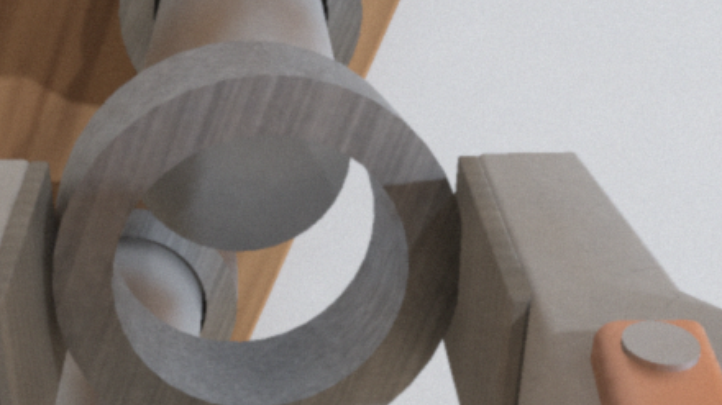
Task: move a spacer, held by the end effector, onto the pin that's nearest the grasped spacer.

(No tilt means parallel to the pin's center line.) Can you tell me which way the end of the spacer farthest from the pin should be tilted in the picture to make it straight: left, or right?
Left

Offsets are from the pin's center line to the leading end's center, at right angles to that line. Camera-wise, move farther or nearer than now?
Nearer

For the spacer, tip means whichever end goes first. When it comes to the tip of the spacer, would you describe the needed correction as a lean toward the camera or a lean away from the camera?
Toward

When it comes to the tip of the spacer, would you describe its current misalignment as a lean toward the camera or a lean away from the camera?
Away
